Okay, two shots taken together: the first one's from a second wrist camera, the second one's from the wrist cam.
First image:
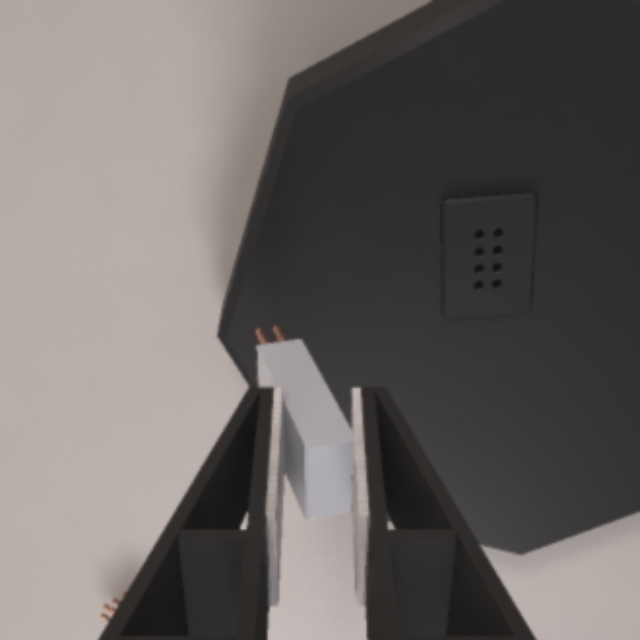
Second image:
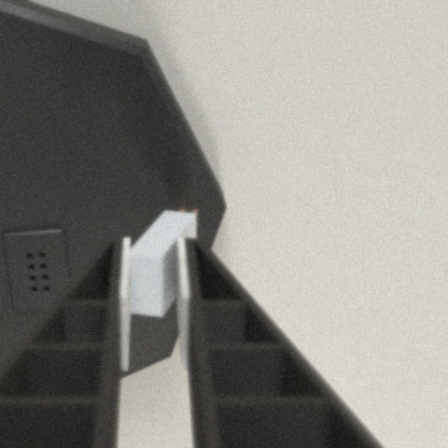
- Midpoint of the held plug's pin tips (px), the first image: (268, 353)
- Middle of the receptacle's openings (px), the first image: (488, 259)
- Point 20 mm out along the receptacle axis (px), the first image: (511, 326)
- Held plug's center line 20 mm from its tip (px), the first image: (306, 431)
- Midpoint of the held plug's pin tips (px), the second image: (188, 229)
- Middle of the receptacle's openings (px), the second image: (38, 272)
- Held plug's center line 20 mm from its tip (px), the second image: (161, 263)
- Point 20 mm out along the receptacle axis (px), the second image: (26, 314)
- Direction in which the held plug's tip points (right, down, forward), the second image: [0.28, -0.36, 0.89]
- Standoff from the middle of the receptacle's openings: 6 mm
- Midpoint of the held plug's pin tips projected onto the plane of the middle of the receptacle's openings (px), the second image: (187, 219)
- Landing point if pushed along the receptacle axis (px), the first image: (270, 334)

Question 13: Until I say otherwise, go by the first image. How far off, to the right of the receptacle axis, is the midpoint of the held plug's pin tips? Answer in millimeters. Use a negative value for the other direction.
-32

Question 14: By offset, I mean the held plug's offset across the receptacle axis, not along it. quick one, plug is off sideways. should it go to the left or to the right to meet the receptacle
to the right

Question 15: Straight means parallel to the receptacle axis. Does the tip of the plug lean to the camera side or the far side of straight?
It leans to the camera side, by 4°.

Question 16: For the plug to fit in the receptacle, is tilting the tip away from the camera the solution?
Yes

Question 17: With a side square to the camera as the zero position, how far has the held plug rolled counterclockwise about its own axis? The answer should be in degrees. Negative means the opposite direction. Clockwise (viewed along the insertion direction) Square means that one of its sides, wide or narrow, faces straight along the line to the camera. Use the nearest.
-21

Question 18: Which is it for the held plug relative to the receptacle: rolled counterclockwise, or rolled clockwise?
Clockwise

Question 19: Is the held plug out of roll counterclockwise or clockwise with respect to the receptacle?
Clockwise

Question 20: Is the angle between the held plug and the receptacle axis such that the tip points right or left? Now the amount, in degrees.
16 degrees left

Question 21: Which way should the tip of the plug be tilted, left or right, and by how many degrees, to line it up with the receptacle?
Right, 16 degrees

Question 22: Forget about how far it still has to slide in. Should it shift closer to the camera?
Yes

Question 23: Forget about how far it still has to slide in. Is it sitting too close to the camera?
No

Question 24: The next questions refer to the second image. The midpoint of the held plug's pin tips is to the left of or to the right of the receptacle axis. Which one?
Right

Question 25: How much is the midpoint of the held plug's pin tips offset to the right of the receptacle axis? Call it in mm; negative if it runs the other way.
30

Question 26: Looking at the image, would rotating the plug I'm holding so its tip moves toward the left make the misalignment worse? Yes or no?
No

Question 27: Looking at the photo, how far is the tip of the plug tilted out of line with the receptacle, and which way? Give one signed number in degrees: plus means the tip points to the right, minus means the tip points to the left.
16°
